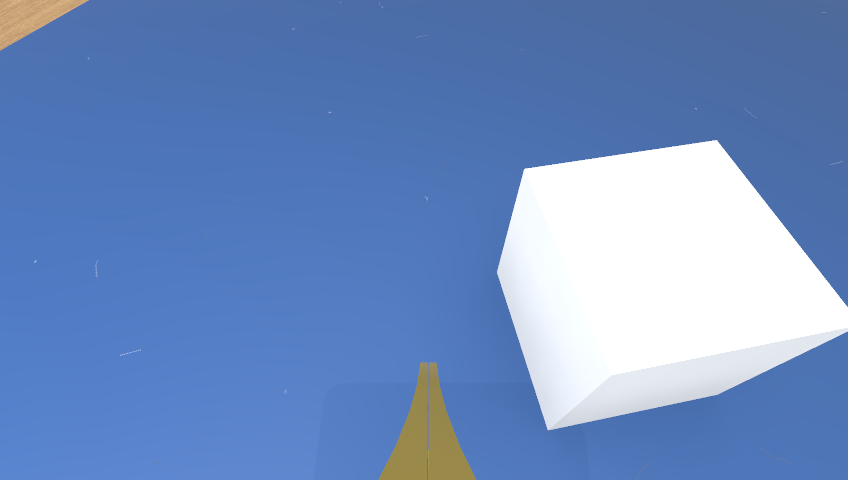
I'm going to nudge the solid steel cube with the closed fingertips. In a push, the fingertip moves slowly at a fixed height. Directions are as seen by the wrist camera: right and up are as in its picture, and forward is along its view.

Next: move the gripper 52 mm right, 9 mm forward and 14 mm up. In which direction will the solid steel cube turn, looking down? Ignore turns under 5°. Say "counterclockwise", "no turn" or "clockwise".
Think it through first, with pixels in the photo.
The push goes from (428, 373) to (586, 323).
In the photo, it goes mostly right.
The center of mass is at (628, 291). Projected to the push's height, it's at (608, 316).
The push's line passes through the center of mass.
Pushing right, through the center of mass, slides it with almost no turn.
Answer: no turn
